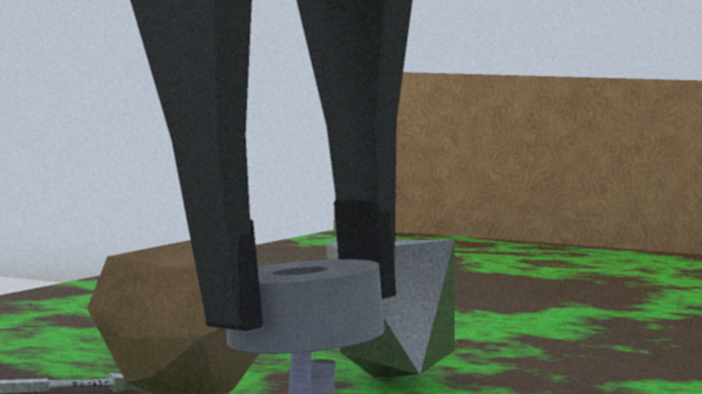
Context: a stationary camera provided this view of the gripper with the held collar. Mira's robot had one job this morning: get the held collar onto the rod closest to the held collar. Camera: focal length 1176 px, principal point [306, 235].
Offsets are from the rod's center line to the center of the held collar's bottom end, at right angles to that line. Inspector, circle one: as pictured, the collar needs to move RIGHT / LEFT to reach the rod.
Right
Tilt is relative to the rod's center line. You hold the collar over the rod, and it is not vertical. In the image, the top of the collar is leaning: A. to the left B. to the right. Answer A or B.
A
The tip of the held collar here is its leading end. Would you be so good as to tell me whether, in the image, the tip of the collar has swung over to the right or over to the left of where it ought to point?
It has swung 8° over to the right.
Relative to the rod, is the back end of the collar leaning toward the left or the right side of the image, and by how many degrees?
Toward the left side, 8 degrees
